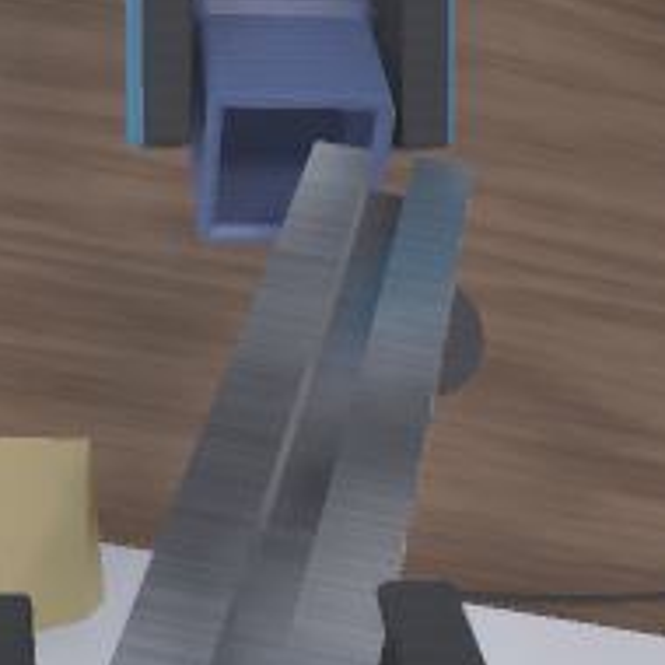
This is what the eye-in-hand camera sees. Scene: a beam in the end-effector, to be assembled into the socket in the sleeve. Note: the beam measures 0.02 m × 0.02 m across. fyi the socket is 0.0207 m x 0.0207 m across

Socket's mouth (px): (294, 174)
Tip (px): (386, 223)
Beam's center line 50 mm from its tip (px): (323, 451)
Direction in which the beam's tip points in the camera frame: [0.28, -0.64, 0.71]
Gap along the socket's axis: 1.57 cm
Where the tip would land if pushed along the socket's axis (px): (367, 149)
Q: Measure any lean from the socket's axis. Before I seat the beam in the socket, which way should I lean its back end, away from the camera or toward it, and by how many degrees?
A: Away from the camera, by 15 degrees.
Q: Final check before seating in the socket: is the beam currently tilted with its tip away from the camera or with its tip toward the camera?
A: It is tilted with its tip 15° away from the camera.
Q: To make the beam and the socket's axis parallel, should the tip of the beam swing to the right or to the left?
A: Left
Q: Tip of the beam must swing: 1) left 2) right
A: 1
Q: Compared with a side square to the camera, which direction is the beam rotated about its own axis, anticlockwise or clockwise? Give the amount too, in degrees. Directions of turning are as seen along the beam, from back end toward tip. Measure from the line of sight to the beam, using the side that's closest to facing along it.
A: Anticlockwise, 7°
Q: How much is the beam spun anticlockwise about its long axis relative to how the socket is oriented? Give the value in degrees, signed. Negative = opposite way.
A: 1
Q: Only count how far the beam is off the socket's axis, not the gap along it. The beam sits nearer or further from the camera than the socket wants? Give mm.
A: Nearer, 1.8 mm.
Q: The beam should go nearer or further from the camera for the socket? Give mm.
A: Further, 1.8 mm.
